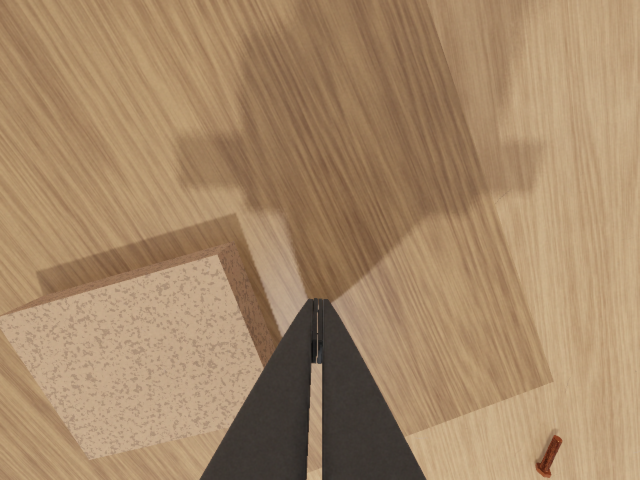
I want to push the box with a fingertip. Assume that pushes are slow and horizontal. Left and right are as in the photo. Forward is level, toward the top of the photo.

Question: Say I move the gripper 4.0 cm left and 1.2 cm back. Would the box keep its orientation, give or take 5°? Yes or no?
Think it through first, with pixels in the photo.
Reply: The push goes from [318, 308] to [233, 330].
In the photo, it goes mostly left.
The center of mass is at [159, 353]. Projected to the push's height, it's at [163, 348].
The push's line passes through the center of mass.
Pushing left, through the center of mass, slides it with almost no turn.
Answer: Yes
